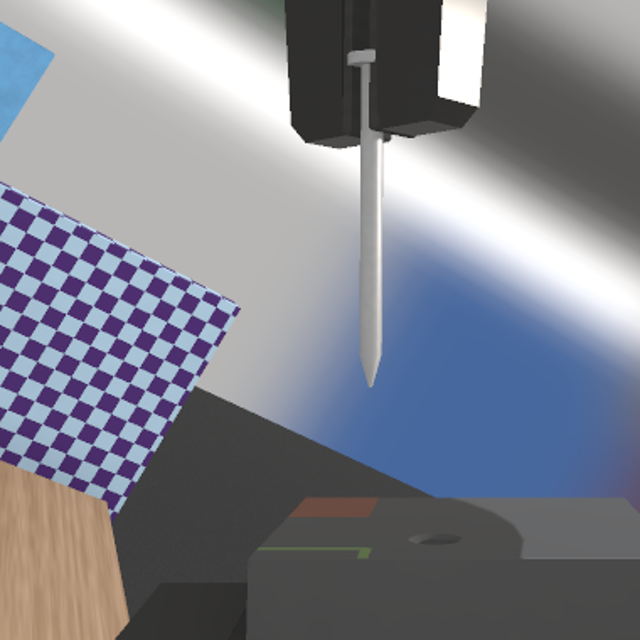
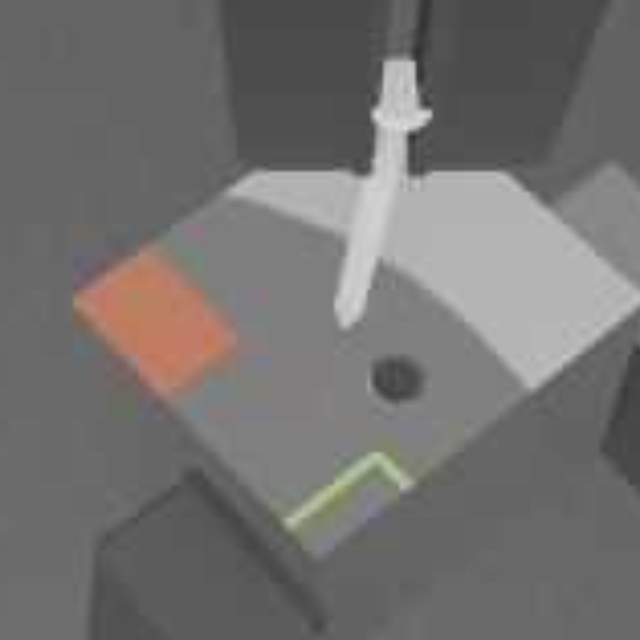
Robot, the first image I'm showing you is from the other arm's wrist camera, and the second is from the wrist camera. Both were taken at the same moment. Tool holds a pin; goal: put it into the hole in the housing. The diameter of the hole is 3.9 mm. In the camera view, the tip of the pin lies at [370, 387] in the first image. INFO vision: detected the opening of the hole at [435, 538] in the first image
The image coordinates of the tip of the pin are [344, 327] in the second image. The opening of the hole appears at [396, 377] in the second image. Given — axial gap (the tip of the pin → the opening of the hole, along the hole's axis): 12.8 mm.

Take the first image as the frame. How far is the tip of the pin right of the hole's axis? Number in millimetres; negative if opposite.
-5.8
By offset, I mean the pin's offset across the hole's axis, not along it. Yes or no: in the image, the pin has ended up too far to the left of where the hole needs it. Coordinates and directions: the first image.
Yes
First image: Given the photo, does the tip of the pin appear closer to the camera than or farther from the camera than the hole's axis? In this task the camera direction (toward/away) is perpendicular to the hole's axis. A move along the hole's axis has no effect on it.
Farther
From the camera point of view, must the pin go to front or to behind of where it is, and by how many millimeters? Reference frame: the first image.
To front, 0.8 mm
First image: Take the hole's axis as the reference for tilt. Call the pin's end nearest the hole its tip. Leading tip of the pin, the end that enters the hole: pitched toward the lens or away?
Away
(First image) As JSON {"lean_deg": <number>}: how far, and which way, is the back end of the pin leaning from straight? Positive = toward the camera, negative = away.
{"lean_deg": 5}
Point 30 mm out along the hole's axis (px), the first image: [436, 193]
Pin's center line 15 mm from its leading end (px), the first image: [371, 216]
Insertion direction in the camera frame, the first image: [0.00, 0.99, -0.12]
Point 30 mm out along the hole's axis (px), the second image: [431, 141]
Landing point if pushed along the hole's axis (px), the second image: [334, 417]
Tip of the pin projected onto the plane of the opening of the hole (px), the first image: [368, 537]
